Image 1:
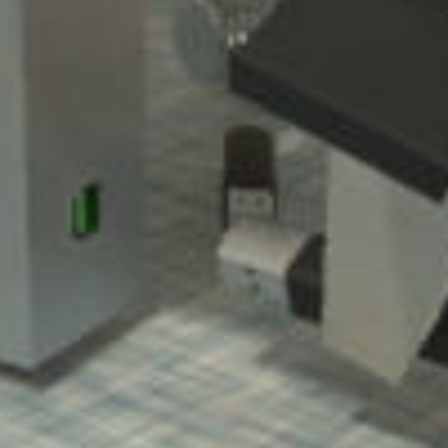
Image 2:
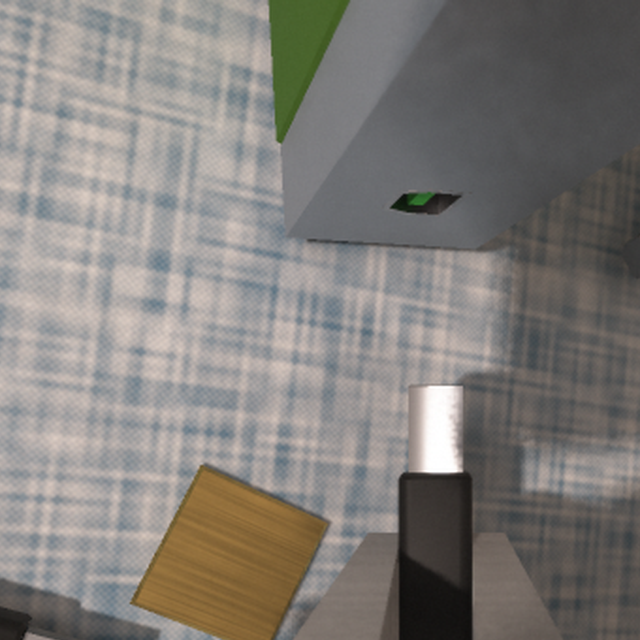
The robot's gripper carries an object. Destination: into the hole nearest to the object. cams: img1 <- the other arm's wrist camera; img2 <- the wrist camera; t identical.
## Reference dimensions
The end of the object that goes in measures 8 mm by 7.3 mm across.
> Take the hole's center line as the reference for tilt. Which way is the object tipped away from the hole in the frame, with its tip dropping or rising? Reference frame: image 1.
rising
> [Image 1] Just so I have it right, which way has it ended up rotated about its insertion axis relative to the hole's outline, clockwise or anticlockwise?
Anticlockwise
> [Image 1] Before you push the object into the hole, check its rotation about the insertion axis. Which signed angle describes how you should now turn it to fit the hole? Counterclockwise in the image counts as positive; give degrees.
-24°
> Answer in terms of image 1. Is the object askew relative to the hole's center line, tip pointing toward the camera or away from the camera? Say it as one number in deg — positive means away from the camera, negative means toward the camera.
1
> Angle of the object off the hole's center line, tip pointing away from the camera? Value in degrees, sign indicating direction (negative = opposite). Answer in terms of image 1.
1
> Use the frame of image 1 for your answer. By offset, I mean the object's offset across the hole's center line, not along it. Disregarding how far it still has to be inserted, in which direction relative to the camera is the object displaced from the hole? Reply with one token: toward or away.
away
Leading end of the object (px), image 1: x=231, y=251
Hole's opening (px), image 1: x=85, y=212
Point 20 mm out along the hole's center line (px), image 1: x=199, y=240
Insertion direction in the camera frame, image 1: [-0.86, -0.24, 0.44]
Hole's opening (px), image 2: x=423, y=203
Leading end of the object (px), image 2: x=436, y=386
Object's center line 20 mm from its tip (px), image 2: x=436, y=530
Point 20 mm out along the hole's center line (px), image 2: x=431, y=349
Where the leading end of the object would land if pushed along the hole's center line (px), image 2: x=425, y=205
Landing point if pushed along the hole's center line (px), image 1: x=88, y=217
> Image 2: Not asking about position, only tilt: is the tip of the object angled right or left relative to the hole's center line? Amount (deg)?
Right, 3 degrees
